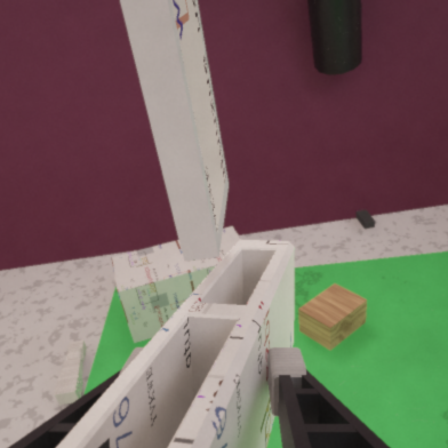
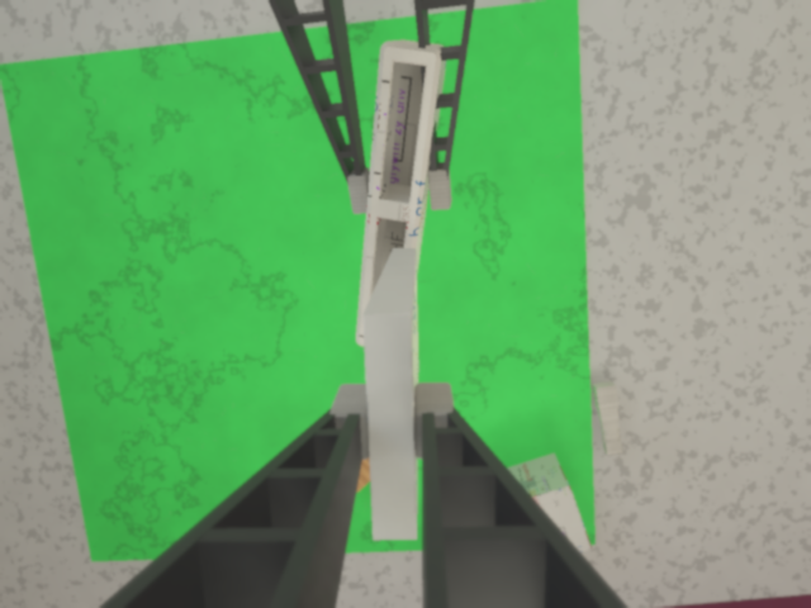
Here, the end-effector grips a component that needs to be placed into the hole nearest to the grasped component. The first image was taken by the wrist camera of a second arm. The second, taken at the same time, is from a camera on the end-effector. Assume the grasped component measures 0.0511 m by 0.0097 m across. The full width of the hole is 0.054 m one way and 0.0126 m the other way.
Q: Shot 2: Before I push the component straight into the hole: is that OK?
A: Not yet. Tilt the component's tail end 16 degrees farther from the camera, pivoting on its tip. Turn it 9 degrees clockwise, as seen from its tail end. Move the component 12.5 mm left and 3.4 mm closer to the camera. Then slide it straight in.
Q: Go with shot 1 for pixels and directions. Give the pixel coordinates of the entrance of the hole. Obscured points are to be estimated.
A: [243, 271]
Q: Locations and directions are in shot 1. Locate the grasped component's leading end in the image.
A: [209, 218]
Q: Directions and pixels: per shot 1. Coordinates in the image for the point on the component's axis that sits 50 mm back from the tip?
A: [175, 48]
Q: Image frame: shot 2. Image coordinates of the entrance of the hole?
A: [386, 276]
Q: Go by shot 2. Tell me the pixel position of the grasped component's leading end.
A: [406, 306]
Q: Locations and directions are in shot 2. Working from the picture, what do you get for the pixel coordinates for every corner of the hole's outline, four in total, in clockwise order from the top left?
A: [378, 218], [406, 222], [393, 329], [368, 325]
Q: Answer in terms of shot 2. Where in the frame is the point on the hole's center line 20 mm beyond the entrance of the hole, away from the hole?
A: [379, 295]
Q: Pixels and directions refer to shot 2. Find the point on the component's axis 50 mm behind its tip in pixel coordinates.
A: [402, 338]
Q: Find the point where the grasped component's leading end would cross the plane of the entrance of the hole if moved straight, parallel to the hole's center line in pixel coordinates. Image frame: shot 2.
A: [410, 291]
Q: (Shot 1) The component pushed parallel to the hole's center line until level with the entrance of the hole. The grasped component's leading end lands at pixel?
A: [211, 264]
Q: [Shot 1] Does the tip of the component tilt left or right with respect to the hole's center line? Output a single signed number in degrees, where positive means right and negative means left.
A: 7
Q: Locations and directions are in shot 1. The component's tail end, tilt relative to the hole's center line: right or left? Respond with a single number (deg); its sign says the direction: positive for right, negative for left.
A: -7
